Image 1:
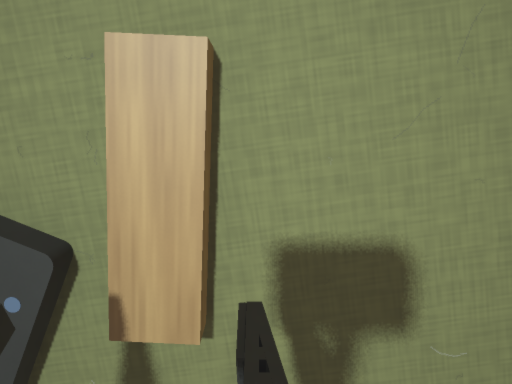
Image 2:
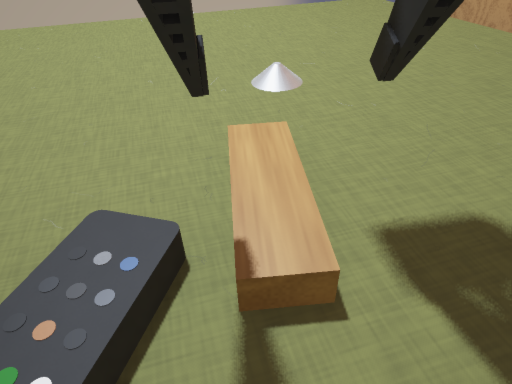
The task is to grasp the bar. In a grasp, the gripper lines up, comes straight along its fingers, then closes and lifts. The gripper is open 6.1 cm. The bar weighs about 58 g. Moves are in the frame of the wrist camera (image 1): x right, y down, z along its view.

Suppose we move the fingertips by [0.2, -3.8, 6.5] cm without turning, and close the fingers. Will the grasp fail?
No.

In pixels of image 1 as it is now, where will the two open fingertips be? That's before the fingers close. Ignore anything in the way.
[109, 180] and [251, 179]

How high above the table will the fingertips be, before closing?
0.7 cm

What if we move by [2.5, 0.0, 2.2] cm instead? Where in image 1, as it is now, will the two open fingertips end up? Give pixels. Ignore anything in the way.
[128, 294] and [319, 293]
